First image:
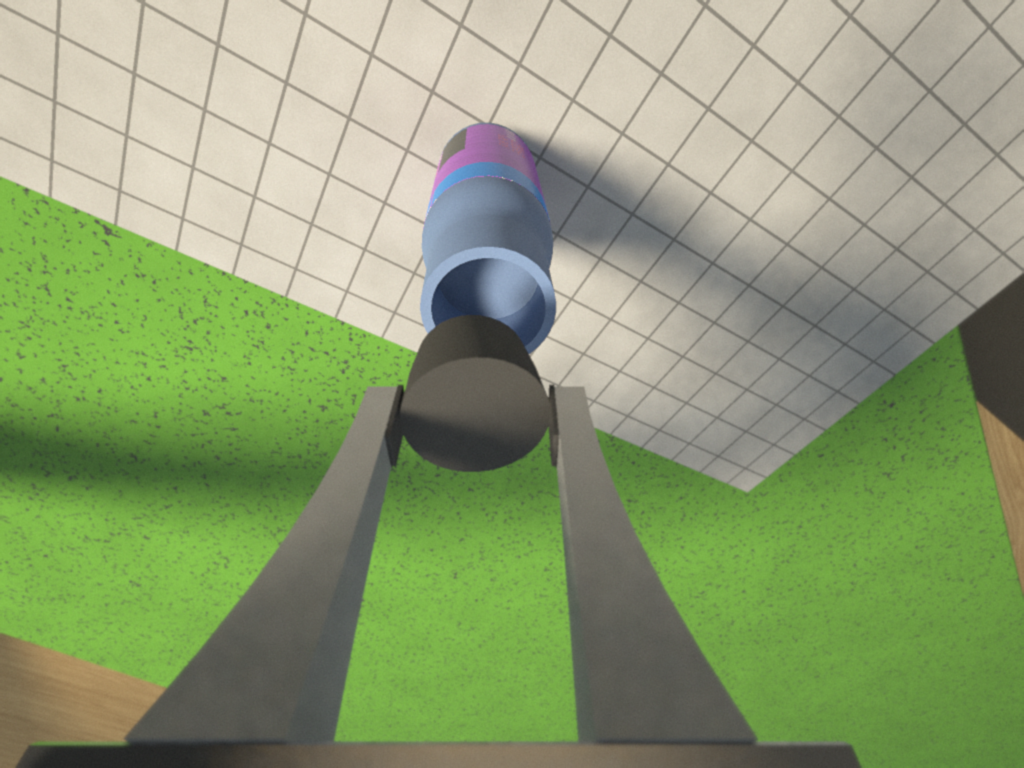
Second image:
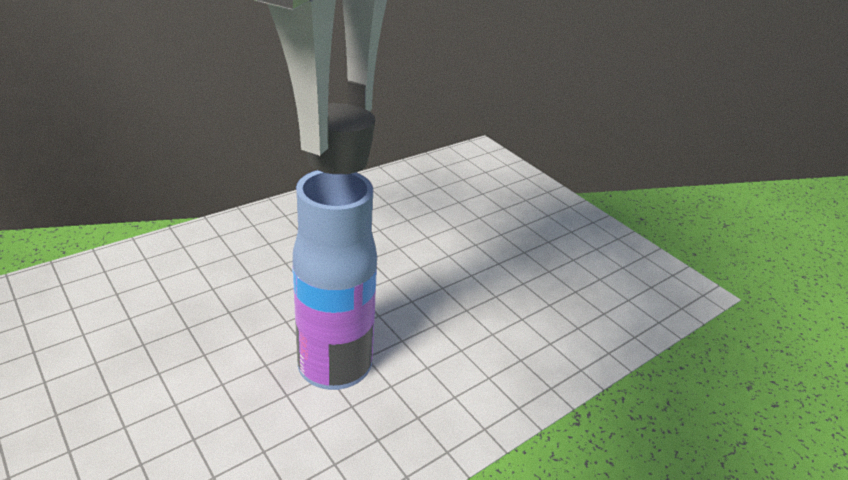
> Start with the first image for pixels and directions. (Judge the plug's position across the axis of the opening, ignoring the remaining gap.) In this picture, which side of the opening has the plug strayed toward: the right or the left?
It has strayed toward the left.
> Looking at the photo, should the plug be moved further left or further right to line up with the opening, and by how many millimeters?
Further right, 4.4 mm
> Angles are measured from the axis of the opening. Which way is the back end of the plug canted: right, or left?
It's canted right.
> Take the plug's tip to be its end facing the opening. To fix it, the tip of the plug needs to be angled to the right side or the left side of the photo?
It needs to be angled to the right side.
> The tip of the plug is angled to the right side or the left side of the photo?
It is angled to the left side.
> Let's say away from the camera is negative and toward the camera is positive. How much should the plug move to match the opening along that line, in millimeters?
+4.2 mm
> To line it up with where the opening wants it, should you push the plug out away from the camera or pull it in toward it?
Pull in
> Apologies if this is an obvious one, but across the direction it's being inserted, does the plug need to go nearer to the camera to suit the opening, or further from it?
nearer
